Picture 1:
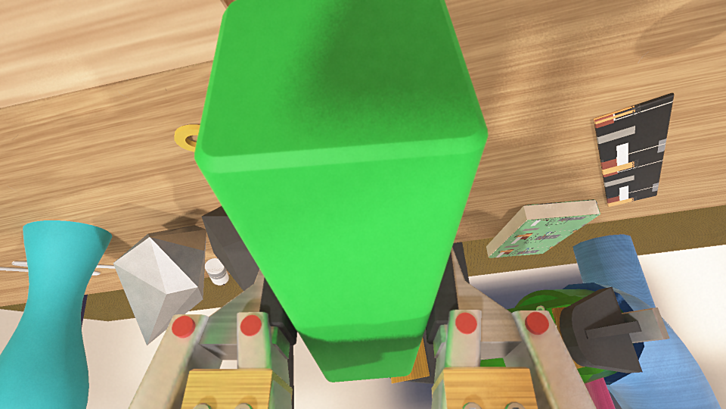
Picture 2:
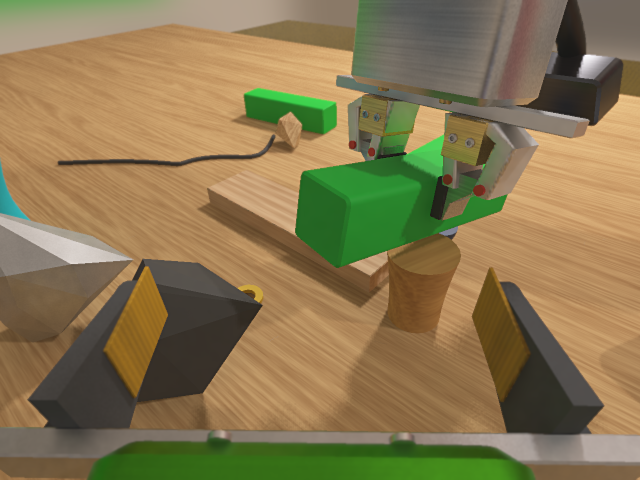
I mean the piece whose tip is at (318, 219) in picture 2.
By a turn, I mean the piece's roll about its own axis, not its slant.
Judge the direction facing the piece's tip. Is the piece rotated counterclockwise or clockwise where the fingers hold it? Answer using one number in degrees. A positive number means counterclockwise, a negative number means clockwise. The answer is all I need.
-4
